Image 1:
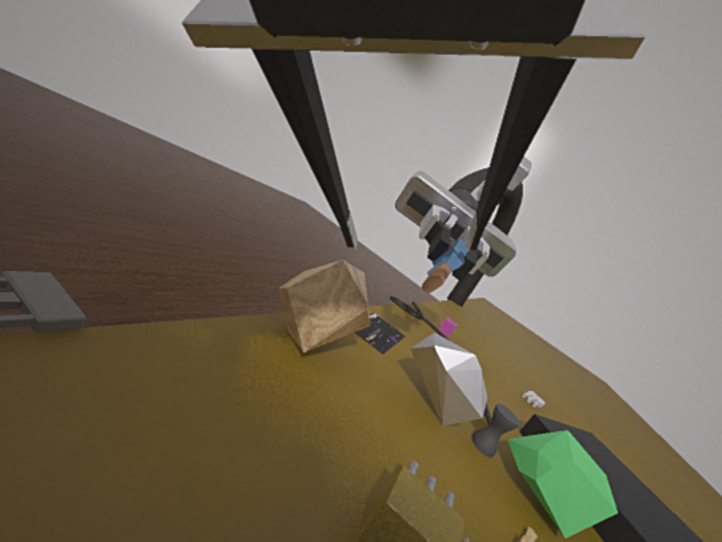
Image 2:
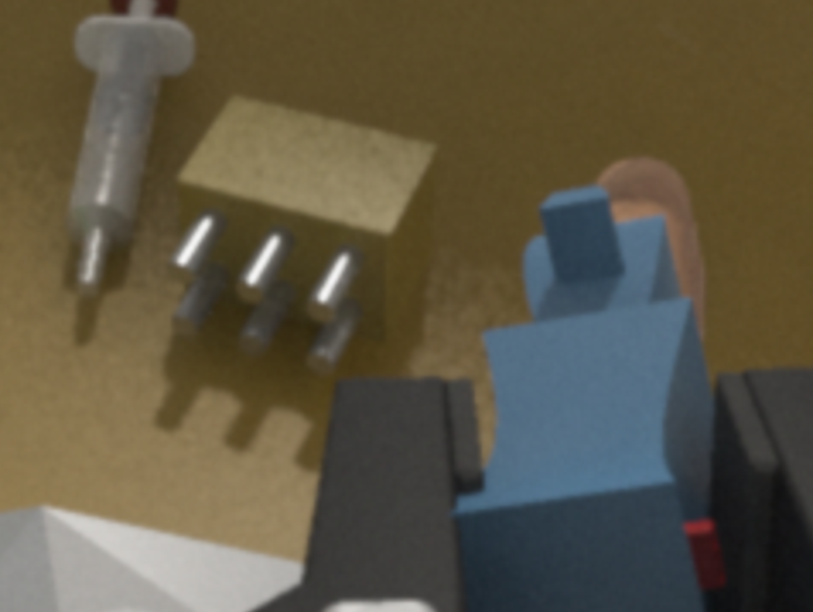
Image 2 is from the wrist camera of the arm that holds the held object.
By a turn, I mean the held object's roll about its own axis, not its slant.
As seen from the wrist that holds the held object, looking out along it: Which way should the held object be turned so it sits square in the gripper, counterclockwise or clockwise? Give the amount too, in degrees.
Clockwise, 13.3°

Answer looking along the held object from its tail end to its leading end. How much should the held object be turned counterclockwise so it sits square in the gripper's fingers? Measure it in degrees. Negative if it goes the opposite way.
-13.3

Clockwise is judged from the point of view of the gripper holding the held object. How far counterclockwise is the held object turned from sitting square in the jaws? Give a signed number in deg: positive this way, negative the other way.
13.3
